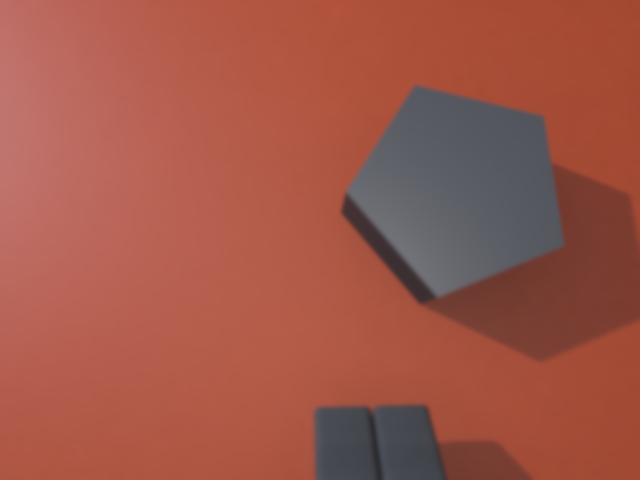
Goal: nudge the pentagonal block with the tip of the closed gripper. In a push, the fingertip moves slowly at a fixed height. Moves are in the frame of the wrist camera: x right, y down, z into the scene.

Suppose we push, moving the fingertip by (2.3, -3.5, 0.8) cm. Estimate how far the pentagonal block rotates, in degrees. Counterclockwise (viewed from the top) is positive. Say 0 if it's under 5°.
26

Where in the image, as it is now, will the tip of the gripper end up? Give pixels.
(491, 213)

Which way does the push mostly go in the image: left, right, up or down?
up
